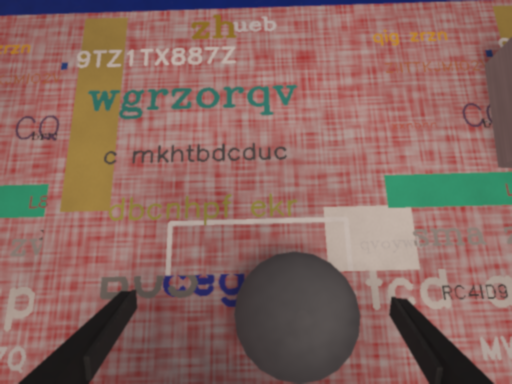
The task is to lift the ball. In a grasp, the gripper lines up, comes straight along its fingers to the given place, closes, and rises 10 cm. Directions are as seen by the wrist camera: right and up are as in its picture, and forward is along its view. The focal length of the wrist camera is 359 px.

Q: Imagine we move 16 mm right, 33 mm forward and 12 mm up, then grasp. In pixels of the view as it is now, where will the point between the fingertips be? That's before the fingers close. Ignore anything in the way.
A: (297, 250)

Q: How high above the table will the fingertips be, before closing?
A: 40 mm

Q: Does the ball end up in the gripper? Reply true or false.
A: false
